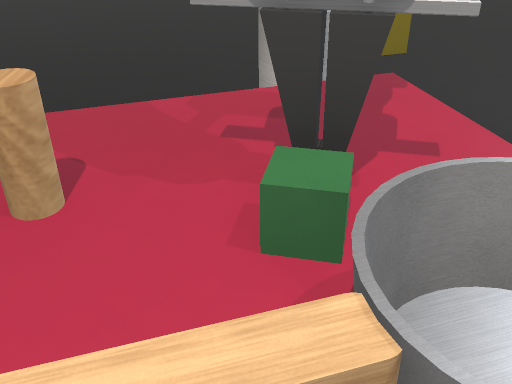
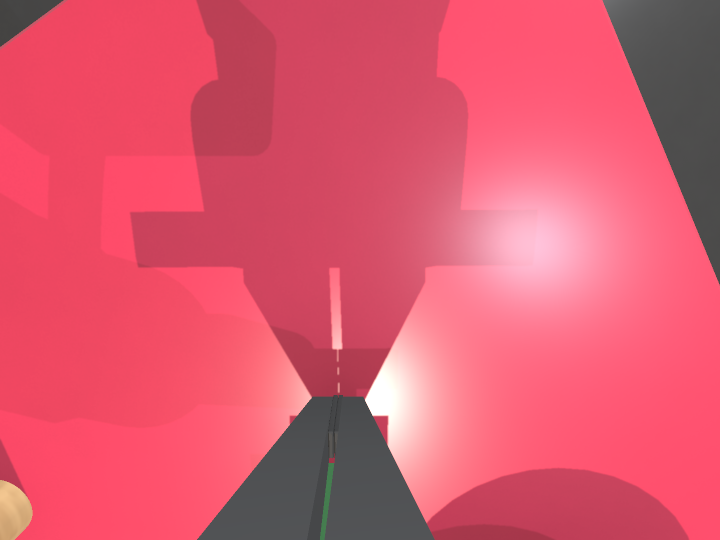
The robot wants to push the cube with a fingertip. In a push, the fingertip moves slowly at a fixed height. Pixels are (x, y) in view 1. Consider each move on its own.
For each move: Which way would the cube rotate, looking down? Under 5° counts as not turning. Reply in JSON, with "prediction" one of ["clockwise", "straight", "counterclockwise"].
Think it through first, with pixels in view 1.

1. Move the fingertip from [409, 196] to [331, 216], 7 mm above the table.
Center of mass: [307, 202]
The line of the push goes through the center of mass.
The fingertip meets that side 35° from head-on, so it slides along it, and the force ends up right of the center of mass.
That turns it counterclockwise.
Answer: {"prediction": "counterclockwise"}

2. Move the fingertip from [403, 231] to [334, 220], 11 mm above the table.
Center of mass: [307, 202]
The line of the push goes through the center of mass.
That leaves almost no lever to turn it.
Answer: {"prediction": "straight"}
